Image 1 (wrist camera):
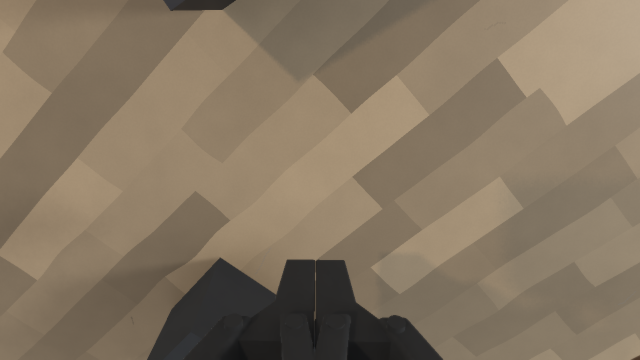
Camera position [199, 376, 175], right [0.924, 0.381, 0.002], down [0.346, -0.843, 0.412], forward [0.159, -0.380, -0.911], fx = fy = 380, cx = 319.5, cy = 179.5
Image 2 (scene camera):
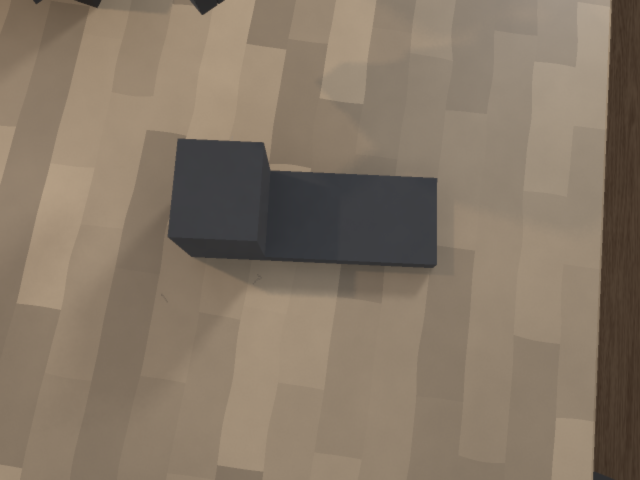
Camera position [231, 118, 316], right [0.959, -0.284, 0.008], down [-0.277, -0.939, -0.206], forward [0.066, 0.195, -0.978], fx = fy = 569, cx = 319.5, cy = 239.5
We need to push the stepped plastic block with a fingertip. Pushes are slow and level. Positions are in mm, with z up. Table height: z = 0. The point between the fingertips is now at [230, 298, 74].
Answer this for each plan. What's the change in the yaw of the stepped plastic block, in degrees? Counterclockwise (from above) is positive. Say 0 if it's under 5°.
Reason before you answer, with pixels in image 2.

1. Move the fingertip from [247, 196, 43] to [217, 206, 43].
Center of mass: [267, 208]
Path: [301, 197] to [238, 194]
Looking along the push, its line passes 1 mm right of the center of mass.
That leaves almost no lever to turn it.
Answer: 0
